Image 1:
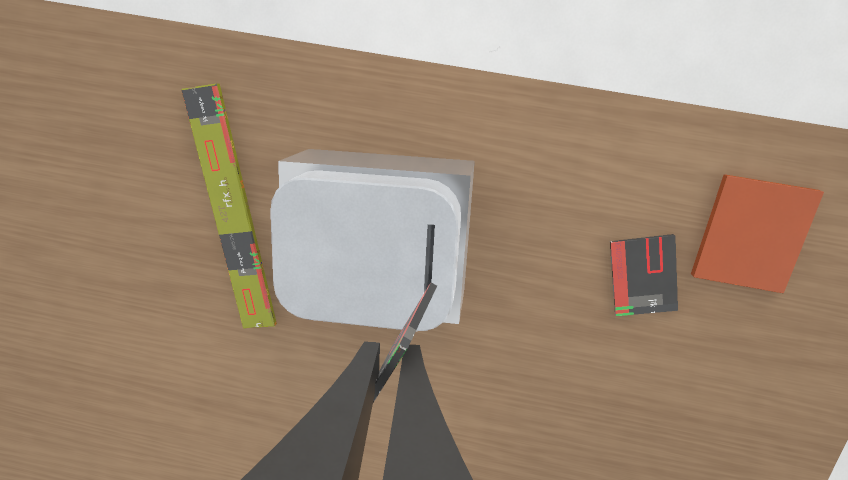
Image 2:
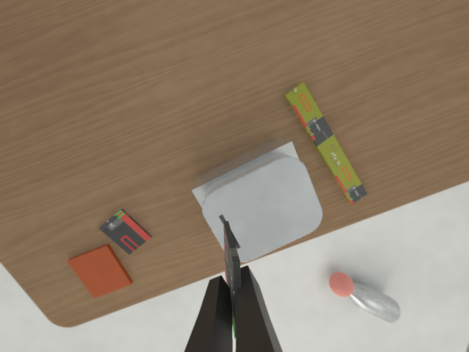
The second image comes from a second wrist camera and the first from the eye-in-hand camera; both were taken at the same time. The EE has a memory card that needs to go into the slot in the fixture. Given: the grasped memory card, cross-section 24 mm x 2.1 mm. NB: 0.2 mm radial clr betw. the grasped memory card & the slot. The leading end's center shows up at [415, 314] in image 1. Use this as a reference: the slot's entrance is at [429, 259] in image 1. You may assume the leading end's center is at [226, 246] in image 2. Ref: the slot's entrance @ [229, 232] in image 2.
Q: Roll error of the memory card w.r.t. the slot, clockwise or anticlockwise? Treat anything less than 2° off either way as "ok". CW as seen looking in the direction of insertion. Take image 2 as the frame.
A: clockwise
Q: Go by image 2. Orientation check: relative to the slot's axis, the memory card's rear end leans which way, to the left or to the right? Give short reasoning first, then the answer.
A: Leading end at [226, 246]
30 mm back along its center line: [236, 296]
If it were straight, that would be at [231, 307]
The difference has a component of 6.4 px to the right
At about 3.39 px/mm, that's 6.4 / 3.39 = 1.9 mm
Its rear end leans asin(1.9 / 30) = 4° that way, so its leading end points to the left
Answer: right
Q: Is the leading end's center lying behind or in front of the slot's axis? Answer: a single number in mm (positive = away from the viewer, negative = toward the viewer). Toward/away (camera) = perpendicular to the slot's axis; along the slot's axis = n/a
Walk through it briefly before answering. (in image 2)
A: Image 2: leading end at [226, 246], slot at [229, 232]
Image 1: leading end at [415, 314], slot at [429, 259]
Let g be the gap along the axis, d the offset away from image 2's camera, and s the offset to the right in image 2
s ≈ -2.4 mm
In image 2 it looks 6.0 mm out along the axis: 0.51 g + 0.86 d + 0.02 s = 6.0
In image 1 it looks 16.2 mm out along the axis: 0.36 g - 0.93 d - 0.09 s = 16.2
Solving: g = 24.7 mm, d = -7.6 mm
Answer: -7.6
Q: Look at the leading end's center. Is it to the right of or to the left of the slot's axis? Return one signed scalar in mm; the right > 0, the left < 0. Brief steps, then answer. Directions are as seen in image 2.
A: Leading end at [226, 246], slot at [229, 232]
Gap along the axis ≈ 24.6 mm
Pushed straight in, it lands at [224, 220]
Its miss has a component of 4.2 px to the left
Scale that way ≈ 1.75 px/mm
Offset = 4.2 / 1.75 = 2.4 mm
Answer: -2.4
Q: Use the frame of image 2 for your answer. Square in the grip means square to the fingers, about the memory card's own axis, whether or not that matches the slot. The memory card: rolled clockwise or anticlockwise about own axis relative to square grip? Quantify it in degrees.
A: clockwise, 25°
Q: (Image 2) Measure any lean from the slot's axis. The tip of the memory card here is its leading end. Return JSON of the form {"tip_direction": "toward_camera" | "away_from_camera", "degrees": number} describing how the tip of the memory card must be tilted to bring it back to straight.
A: {"tip_direction": "toward_camera", "degrees": 7}
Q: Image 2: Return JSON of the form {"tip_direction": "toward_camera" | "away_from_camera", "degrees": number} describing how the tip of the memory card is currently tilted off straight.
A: {"tip_direction": "away_from_camera", "degrees": 7}
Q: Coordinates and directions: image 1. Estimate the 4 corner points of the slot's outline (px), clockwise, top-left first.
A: [427, 224], [434, 224], [430, 294], [423, 293]
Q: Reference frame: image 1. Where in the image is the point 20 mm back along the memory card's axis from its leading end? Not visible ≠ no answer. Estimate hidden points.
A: [395, 353]
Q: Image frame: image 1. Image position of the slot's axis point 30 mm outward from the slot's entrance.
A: [415, 296]
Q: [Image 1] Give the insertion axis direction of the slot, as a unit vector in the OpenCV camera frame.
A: [0.13, -0.30, 0.94]
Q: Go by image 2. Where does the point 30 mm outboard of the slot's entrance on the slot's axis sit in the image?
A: [234, 269]
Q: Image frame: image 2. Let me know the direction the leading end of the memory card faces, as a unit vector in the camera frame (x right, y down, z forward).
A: [-0.14, -0.13, 0.98]
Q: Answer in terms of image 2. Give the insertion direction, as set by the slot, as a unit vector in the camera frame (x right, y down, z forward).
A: [-0.08, -0.25, 0.96]
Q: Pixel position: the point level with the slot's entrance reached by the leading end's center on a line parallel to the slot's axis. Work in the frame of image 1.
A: [426, 282]
